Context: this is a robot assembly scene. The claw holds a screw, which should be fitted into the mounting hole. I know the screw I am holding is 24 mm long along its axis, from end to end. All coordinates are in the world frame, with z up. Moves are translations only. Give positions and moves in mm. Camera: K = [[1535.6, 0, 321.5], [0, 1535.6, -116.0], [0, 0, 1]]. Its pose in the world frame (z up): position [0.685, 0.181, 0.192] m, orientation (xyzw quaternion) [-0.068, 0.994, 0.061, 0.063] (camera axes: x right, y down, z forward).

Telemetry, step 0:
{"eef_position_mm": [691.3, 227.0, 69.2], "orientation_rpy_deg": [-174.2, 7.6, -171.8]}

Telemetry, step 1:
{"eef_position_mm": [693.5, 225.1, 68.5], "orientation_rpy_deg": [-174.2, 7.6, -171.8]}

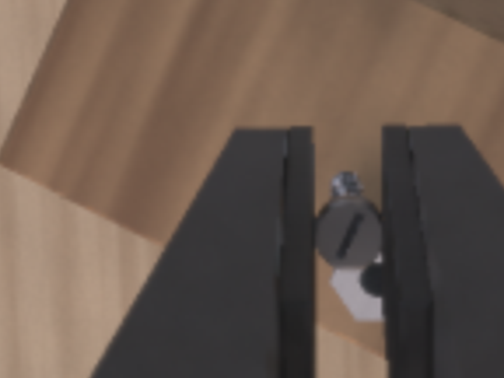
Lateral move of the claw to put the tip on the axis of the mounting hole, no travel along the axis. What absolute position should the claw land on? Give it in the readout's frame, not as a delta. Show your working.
Now at [693.5, 225.1, 68.5]
Move by [-4.0, 9.6, 0.0]
x: 693.5 - 4.0 = 689.5
y: 225.1 + 9.6 = 234.7
z: 68.5 + 0.0 = 68.5
=> [689.5, 234.7, 68.5]
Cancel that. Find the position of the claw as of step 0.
[691.3, 227.0, 69.2]
